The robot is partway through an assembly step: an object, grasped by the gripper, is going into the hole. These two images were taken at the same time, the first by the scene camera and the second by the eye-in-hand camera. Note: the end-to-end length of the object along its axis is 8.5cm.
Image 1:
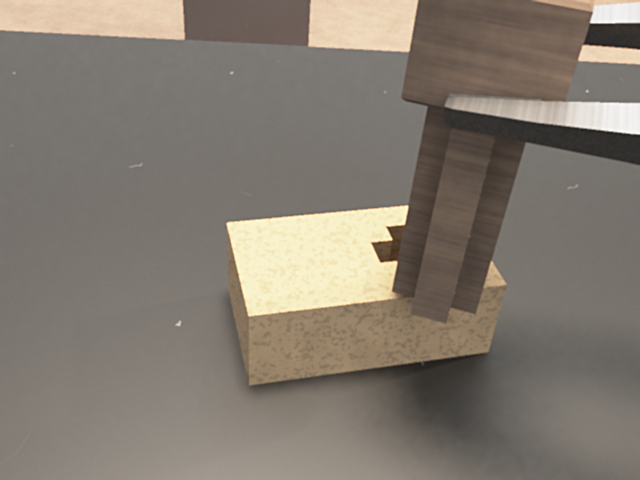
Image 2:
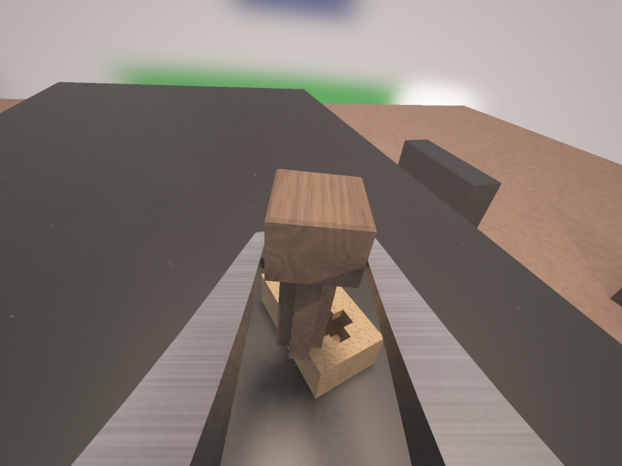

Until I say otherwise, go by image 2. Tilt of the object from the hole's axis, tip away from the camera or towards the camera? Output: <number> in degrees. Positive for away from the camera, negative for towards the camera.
1.4
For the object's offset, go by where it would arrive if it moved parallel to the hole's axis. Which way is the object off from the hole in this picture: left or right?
left
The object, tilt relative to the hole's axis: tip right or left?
left
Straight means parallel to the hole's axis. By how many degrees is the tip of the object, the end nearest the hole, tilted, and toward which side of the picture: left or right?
1.7° to the left
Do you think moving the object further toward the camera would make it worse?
Yes
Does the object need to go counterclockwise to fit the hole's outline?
Yes
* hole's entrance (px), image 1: (413,248)
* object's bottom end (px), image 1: (436,292)
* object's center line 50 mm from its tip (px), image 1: (477,123)
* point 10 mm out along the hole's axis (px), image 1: (418,220)
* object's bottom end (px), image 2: (299,337)
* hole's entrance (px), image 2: (331,323)
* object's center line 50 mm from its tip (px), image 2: (309,270)
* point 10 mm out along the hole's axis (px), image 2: (333,312)
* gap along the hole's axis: 0.6 mm
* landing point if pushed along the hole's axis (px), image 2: (299,338)
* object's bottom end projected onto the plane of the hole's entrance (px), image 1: (435,293)
